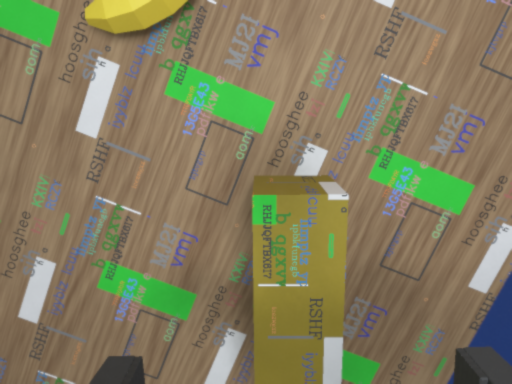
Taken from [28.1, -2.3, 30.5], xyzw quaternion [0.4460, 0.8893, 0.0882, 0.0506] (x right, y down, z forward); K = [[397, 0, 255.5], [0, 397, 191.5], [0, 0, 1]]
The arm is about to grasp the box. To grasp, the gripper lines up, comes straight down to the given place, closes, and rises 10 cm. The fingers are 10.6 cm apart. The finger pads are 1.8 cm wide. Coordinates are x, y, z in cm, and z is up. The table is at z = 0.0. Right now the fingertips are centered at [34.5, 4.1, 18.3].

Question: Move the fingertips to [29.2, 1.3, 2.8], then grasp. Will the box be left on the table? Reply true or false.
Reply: true
